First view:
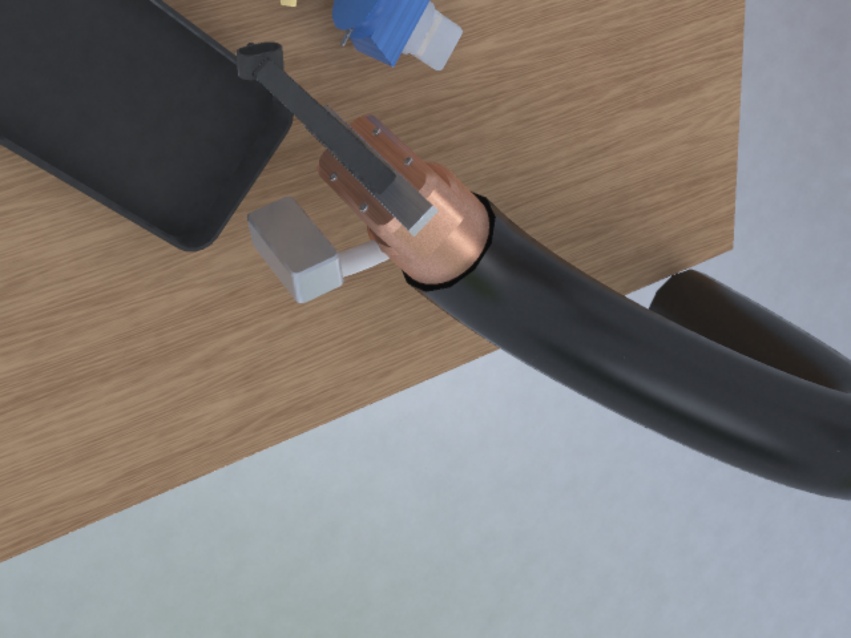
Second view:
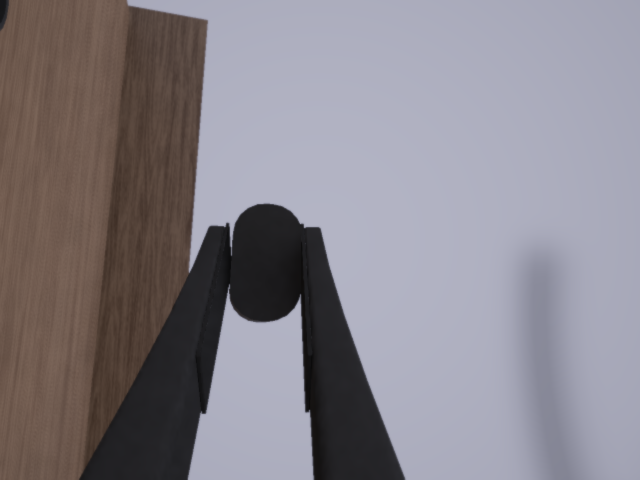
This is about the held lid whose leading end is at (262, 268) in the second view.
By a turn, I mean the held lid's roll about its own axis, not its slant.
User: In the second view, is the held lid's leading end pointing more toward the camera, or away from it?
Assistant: Away
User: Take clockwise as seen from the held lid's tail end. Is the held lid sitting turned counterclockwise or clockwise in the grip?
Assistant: Clockwise
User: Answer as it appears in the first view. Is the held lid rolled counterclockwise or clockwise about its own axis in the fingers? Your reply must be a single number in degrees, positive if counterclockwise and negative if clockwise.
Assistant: +2
